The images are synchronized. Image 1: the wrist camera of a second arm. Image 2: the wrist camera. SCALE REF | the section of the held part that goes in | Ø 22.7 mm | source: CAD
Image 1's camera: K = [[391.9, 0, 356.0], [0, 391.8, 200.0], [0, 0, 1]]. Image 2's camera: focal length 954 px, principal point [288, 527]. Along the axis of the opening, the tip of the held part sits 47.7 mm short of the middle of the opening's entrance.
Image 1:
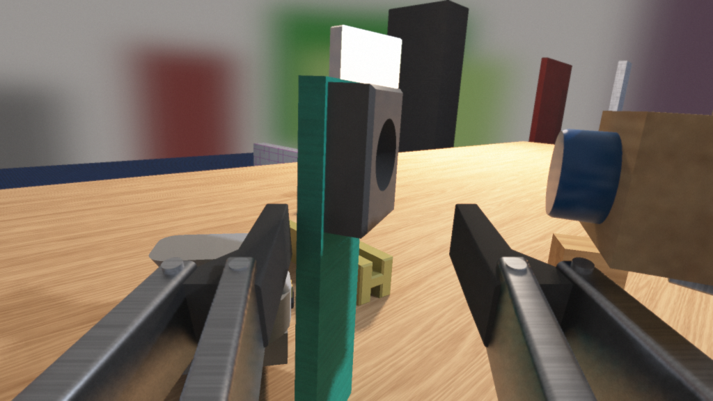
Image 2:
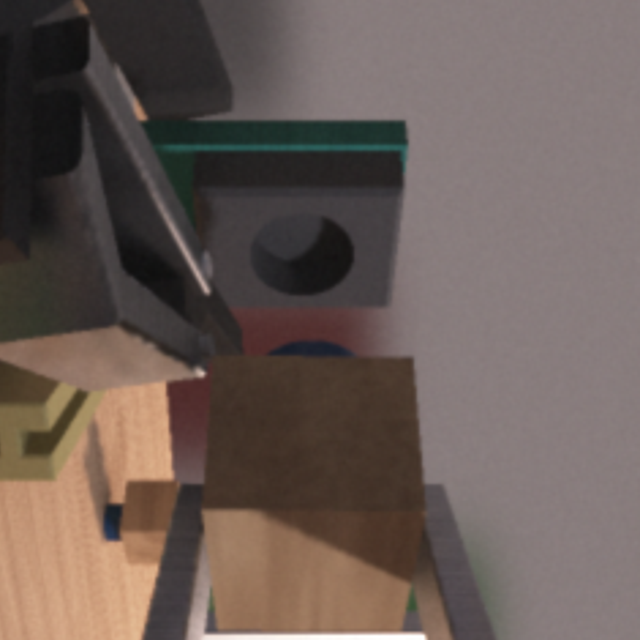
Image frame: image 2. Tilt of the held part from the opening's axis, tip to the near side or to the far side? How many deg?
0°
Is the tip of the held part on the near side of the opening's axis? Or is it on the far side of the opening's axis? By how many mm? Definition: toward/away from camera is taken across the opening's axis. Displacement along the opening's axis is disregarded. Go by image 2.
near side, 11.5 mm
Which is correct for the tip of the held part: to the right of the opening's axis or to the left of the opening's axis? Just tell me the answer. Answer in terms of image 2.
right
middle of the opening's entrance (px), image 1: [386, 155]
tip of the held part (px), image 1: [553, 173]
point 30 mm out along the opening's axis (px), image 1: [483, 164]
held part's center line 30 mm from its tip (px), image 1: [696, 188]
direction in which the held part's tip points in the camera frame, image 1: [-0.94, -0.14, 0.32]
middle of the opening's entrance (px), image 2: [302, 256]
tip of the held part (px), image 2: [310, 381]
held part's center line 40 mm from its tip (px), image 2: [311, 566]
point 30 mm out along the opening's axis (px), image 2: [303, 355]
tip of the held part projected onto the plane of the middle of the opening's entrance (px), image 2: [308, 213]
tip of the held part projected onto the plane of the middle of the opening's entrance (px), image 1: [376, 155]
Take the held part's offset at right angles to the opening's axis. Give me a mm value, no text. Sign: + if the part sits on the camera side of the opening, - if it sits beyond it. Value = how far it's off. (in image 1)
11.6
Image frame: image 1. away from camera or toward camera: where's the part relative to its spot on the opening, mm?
toward camera, 11.6 mm
